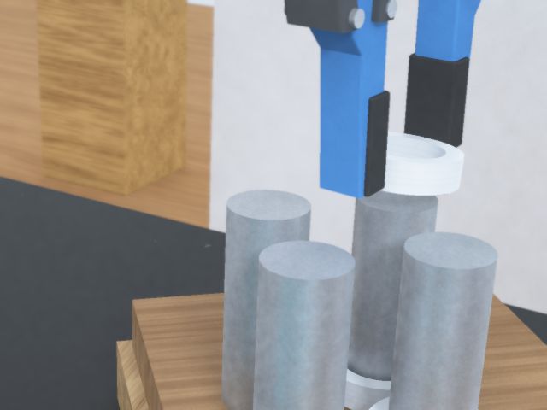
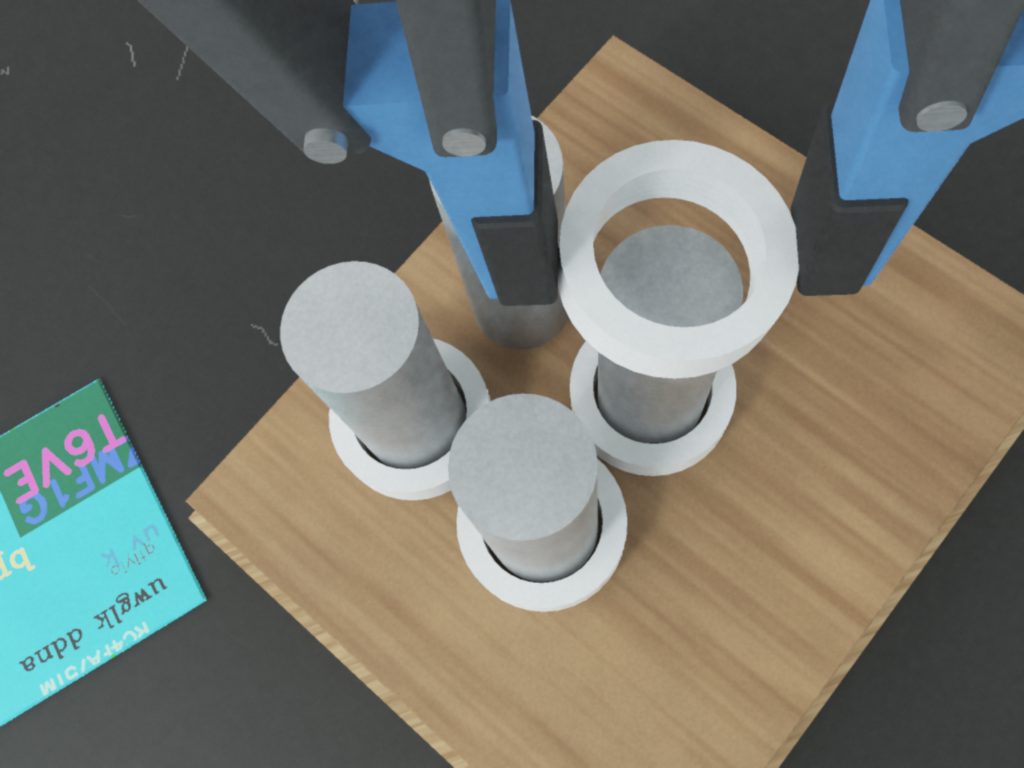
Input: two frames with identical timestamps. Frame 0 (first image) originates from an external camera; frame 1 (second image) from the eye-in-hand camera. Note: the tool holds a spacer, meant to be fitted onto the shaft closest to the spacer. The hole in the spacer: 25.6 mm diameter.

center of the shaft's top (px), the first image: (397, 197)
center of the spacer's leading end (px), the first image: (395, 177)
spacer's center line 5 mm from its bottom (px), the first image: (398, 160)
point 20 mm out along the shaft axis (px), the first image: (403, 130)
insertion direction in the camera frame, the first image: [-0.04, 0.93, 0.36]
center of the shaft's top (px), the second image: (670, 289)
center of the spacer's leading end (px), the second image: (669, 270)
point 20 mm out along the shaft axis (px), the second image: (680, 234)
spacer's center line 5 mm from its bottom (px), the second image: (674, 257)
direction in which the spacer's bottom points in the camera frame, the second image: [-0.01, 0.29, 0.96]
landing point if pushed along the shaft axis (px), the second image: (666, 286)
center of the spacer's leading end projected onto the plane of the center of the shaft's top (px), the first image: (394, 197)
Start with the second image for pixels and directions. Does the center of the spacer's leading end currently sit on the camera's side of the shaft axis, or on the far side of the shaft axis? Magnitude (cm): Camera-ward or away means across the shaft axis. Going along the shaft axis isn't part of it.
far side, 0.05 cm
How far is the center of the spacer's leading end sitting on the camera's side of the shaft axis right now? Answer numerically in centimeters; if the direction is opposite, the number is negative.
-0.05
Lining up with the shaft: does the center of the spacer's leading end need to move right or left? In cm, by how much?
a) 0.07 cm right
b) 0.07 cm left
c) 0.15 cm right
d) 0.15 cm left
a
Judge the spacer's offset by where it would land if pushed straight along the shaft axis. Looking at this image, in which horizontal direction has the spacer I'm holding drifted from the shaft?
To the left.
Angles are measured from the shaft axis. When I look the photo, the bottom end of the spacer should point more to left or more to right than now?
right
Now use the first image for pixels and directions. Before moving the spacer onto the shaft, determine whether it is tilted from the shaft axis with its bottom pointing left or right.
left
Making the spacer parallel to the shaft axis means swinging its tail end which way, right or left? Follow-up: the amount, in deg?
left, 3.4 degrees
